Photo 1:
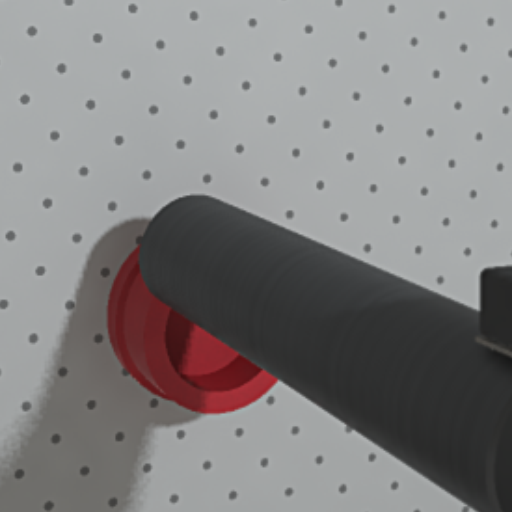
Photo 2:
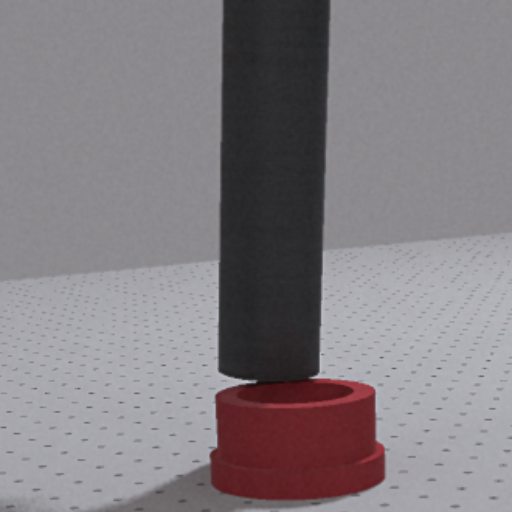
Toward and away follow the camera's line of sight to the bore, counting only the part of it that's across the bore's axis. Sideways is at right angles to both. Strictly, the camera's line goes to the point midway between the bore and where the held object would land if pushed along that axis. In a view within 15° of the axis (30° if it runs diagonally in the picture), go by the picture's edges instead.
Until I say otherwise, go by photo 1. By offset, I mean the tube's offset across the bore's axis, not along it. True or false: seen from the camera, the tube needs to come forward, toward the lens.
False
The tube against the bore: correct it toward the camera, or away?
away
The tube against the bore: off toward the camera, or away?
toward the camera
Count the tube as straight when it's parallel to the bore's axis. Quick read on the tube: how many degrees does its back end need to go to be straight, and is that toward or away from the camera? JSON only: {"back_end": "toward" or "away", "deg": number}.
{"back_end": "toward", "deg": 5}
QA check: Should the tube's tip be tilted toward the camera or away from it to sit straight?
The tip should be tilted 5° away from the camera.
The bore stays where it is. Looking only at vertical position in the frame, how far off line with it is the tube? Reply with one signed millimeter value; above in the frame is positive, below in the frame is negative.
+11.6 mm
